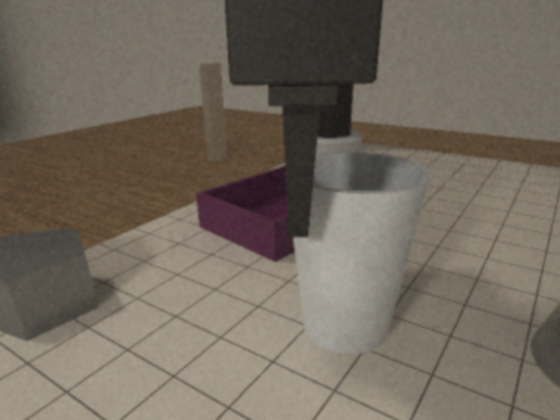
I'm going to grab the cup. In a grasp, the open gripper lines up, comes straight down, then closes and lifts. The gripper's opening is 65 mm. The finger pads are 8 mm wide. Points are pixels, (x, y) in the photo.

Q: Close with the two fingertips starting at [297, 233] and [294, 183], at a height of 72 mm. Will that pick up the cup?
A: No.
